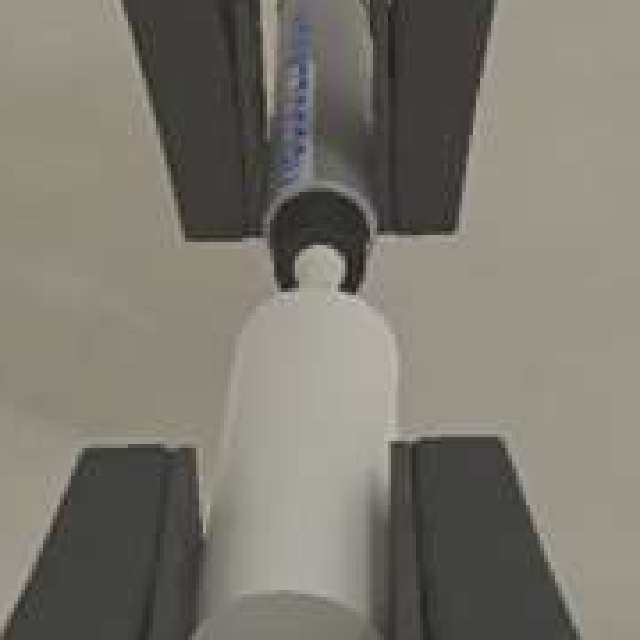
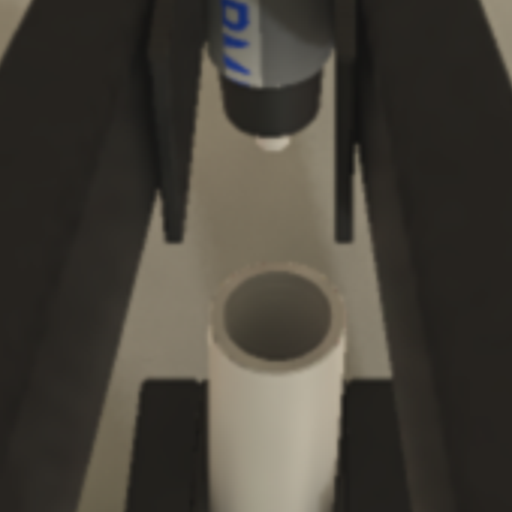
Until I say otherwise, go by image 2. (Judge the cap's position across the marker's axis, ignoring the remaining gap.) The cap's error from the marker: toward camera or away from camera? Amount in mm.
Toward camera, 5.8 mm.
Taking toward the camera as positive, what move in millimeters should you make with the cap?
-5.8 mm
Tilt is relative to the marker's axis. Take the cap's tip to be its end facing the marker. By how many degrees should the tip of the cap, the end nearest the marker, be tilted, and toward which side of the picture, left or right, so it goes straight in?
2.3° to the left
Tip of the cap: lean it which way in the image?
Left
